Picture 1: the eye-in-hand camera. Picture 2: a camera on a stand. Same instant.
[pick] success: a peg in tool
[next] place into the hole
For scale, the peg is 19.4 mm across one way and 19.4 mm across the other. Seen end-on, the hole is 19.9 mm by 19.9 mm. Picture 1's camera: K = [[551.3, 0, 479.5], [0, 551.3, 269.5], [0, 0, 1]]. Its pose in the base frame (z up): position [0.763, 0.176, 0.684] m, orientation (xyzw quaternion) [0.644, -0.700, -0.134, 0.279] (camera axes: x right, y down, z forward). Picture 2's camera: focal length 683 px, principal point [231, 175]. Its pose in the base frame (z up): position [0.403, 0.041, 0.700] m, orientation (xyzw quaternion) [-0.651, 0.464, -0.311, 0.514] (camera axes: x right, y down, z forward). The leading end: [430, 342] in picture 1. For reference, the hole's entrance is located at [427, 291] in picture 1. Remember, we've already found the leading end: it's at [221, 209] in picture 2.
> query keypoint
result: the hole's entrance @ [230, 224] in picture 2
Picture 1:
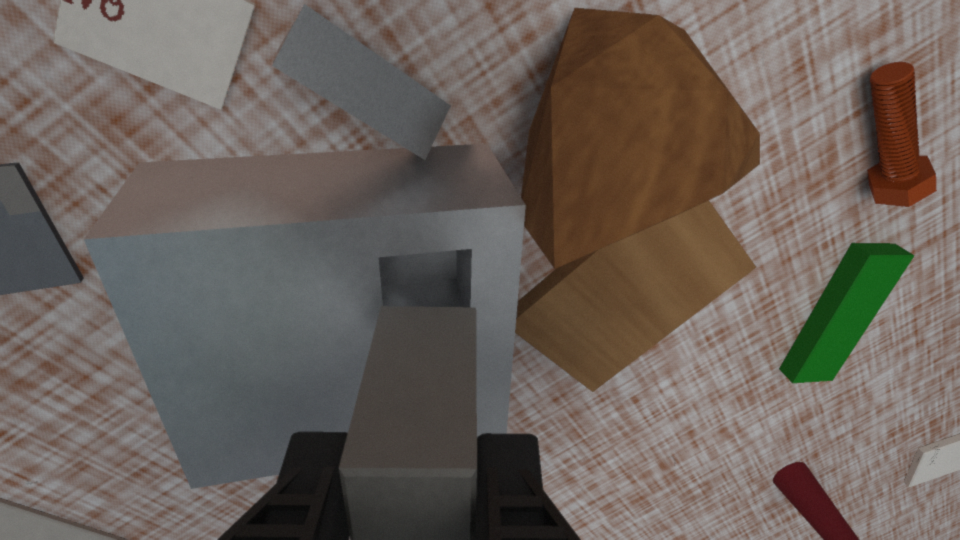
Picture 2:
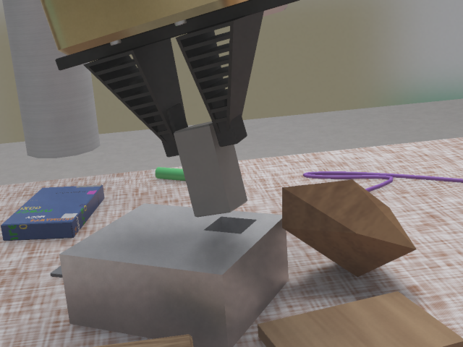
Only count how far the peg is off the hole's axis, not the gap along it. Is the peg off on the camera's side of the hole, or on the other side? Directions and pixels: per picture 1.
the other side

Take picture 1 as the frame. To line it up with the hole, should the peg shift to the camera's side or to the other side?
the camera's side

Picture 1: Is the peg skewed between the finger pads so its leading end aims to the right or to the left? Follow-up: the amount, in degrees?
0°

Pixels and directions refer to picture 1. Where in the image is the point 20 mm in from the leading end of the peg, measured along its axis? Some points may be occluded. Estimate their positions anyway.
[422, 410]

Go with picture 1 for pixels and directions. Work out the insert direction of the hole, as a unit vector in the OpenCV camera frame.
[-0.22, -0.55, 0.81]

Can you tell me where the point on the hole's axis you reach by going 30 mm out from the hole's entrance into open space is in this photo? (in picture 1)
[450, 388]

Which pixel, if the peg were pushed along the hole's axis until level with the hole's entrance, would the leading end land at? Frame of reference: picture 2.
[223, 229]

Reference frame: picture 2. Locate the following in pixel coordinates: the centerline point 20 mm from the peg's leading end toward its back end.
[211, 169]

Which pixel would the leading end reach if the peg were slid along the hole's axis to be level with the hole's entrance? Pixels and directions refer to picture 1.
[423, 313]

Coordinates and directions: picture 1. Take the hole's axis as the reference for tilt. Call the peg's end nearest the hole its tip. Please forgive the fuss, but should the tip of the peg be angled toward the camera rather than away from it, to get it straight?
Yes

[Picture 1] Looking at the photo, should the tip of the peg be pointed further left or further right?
It should be pointed further left.

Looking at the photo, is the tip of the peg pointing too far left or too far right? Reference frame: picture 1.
It's pointing too far right.

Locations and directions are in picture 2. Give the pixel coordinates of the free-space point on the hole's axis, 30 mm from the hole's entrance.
[226, 165]

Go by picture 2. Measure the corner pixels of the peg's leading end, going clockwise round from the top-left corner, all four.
[197, 217], [214, 207], [245, 202], [230, 212]

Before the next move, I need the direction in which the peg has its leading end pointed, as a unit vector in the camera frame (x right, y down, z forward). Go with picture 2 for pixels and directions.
[0.24, 0.96, 0.13]

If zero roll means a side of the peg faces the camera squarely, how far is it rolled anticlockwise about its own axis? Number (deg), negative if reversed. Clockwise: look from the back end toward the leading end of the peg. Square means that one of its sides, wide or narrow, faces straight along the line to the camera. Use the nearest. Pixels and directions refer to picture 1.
+6

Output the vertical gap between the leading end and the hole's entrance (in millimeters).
10

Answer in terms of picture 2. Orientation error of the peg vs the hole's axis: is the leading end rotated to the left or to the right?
Right
